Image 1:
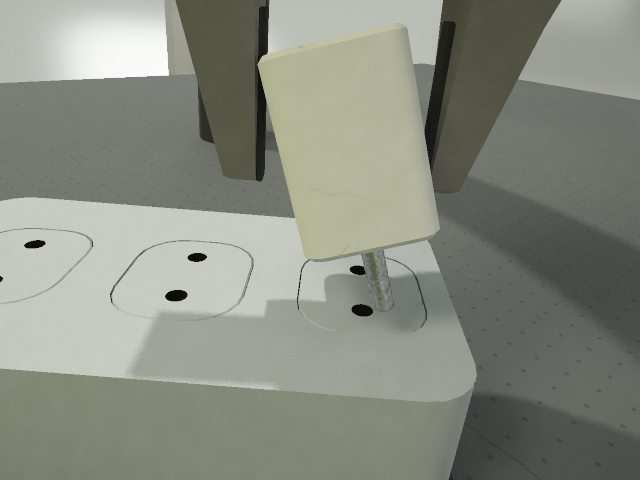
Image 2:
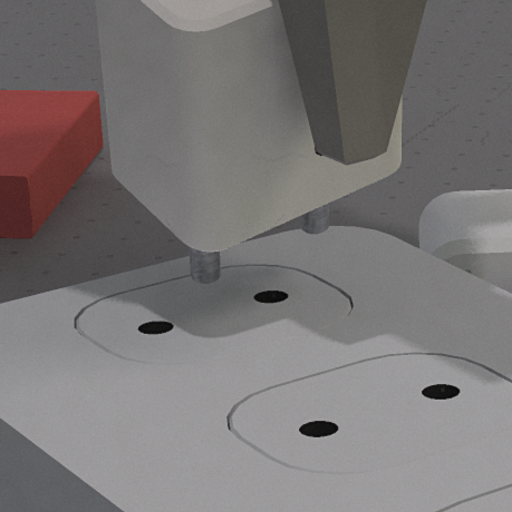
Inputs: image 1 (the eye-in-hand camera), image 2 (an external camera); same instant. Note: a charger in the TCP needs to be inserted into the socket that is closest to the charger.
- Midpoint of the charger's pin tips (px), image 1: [379, 291]
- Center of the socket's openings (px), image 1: [360, 288]
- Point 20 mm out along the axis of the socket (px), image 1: [369, 215]
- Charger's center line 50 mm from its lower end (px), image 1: [332, 62]
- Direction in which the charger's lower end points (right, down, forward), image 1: [0.22, 0.94, 0.28]
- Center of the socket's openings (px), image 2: [214, 312]
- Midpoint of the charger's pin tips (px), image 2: [260, 251]
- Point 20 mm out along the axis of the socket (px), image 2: [205, 179]
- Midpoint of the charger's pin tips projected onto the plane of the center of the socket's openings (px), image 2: [263, 289]
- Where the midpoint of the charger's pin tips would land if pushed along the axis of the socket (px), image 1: [376, 312]
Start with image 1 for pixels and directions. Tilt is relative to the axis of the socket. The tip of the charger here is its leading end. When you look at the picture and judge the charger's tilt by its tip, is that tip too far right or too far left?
The tip is too far right.
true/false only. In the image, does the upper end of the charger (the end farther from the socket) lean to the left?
true
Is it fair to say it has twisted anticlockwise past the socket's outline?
Yes
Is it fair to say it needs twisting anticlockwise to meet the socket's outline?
No
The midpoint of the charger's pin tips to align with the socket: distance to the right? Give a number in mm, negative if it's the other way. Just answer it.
-4.5
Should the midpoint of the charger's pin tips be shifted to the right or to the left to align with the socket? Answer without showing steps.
Left
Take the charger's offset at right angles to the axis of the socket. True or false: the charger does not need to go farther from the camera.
False
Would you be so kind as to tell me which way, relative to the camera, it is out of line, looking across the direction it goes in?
Toward the camera
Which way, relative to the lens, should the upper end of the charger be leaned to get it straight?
Toward the lens
